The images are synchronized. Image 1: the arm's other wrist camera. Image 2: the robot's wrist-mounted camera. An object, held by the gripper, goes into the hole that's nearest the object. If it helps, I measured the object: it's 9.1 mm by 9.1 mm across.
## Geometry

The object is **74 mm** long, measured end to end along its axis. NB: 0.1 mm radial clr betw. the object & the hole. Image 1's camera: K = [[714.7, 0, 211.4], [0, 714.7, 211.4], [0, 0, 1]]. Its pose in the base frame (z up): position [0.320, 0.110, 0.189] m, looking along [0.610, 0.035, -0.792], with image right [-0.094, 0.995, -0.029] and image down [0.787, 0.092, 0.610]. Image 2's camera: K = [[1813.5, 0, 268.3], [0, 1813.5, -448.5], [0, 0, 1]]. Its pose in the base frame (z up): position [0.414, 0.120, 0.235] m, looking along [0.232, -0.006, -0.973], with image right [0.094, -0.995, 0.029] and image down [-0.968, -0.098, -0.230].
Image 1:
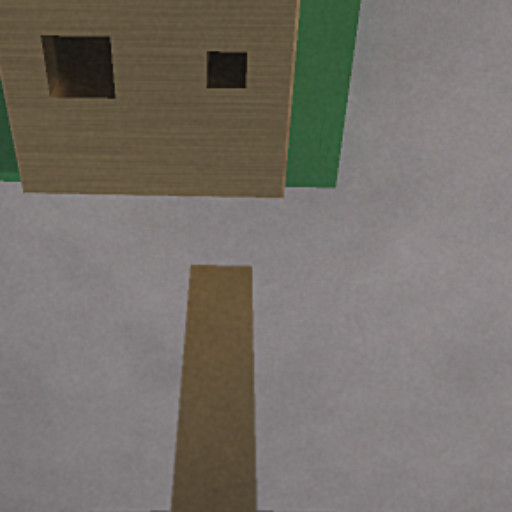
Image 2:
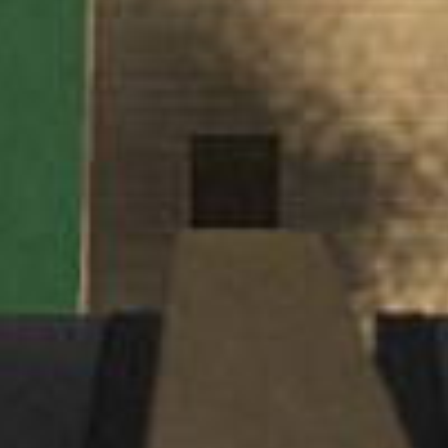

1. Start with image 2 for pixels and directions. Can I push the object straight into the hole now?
Yes. It's lined up and straight, so slide it straight in.
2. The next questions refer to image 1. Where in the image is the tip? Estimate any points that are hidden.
x=220, y=287
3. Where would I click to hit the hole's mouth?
x=226, y=70
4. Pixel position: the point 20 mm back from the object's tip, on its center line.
x=217, y=395
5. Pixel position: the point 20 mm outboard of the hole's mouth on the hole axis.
x=225, y=113
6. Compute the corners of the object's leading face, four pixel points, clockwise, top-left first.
x=190, y=264, x=251, y=266, x=249, y=309, x=191, y=308
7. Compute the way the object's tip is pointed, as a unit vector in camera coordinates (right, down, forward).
[0.03, -0.61, 0.79]
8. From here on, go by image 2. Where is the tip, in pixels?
x=247, y=305
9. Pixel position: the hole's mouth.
x=235, y=181
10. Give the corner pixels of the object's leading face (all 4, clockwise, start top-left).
x=177, y=230, x=318, y=230, x=318, y=381, x=175, y=381
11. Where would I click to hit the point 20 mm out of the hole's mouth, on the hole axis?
x=237, y=205
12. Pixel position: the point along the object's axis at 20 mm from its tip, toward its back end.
x=254, y=370
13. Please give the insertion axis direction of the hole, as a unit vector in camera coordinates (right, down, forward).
[-0.03, 0.23, 0.97]
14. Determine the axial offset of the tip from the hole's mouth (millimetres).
72.5
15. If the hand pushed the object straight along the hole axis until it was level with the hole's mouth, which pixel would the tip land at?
x=235, y=182
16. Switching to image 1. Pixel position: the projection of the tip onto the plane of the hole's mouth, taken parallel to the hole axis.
x=226, y=70
